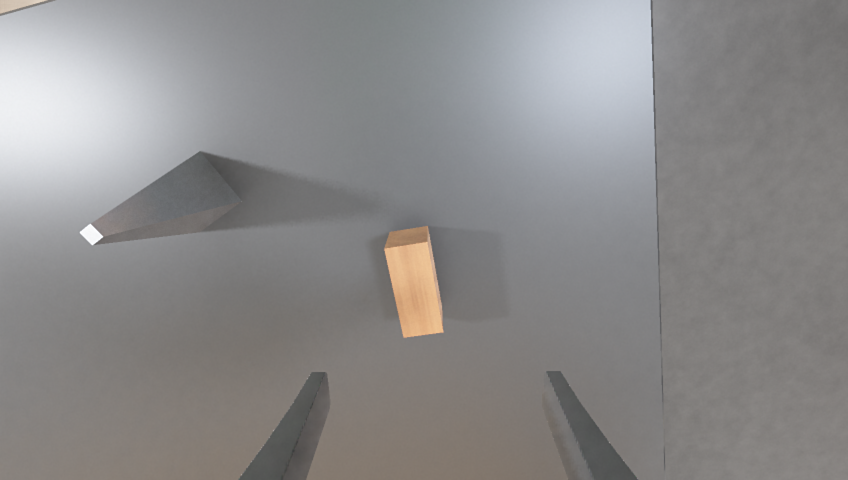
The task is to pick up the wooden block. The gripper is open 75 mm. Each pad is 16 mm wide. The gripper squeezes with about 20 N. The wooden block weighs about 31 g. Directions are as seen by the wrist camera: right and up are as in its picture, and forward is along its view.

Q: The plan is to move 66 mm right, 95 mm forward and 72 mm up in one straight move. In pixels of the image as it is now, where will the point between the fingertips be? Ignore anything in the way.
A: [541, 205]

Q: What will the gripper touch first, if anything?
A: Nothing

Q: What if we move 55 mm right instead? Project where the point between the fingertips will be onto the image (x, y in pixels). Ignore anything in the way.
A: [593, 387]

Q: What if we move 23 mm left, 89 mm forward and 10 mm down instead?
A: [391, 347]

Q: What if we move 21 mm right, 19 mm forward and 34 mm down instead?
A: [485, 455]

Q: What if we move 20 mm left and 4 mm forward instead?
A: [378, 382]

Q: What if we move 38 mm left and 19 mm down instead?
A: [325, 441]

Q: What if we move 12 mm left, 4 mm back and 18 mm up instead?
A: [400, 339]
